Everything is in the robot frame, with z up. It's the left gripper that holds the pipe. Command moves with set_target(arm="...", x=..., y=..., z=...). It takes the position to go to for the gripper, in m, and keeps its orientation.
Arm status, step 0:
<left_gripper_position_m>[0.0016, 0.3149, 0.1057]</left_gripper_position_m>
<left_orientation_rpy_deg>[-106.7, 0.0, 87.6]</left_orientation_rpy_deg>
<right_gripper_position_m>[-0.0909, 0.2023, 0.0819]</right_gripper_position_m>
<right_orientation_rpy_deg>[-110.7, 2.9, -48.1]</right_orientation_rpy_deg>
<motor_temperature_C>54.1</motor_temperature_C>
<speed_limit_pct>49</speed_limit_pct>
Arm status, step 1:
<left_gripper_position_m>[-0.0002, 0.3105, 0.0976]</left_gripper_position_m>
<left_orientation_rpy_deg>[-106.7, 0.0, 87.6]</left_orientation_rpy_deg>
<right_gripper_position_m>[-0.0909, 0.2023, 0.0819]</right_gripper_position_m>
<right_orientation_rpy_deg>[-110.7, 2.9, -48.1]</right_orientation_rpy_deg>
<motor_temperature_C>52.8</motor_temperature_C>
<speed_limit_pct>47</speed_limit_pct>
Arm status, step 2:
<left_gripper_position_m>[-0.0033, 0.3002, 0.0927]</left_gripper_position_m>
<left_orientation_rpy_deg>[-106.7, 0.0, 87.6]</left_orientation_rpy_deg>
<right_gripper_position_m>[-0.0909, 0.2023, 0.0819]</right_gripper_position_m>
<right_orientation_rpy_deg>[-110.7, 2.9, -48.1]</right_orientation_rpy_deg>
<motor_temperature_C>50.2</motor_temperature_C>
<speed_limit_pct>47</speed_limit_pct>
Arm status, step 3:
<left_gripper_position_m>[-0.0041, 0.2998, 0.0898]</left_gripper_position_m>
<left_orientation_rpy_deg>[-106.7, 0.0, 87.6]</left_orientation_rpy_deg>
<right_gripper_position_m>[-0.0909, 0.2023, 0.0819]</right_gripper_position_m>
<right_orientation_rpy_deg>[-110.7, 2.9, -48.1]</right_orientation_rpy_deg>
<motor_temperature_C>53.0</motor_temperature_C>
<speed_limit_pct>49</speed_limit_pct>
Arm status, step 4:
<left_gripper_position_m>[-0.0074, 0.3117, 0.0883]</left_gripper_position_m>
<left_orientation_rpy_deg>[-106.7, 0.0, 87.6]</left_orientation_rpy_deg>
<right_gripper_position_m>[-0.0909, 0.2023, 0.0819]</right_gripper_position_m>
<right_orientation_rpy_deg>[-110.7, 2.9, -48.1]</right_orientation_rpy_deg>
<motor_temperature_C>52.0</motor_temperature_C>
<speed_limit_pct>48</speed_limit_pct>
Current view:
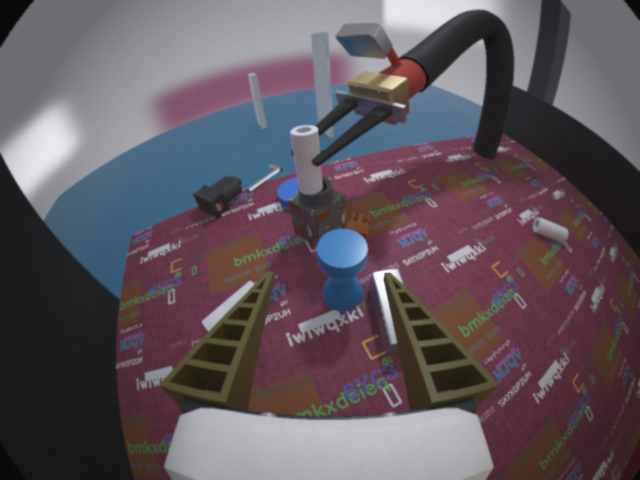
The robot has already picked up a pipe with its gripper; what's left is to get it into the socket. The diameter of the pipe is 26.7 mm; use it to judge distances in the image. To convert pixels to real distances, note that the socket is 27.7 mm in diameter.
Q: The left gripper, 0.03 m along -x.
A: set_target(arm="left", x=-0.0374, y=0.3117, z=0.0883)
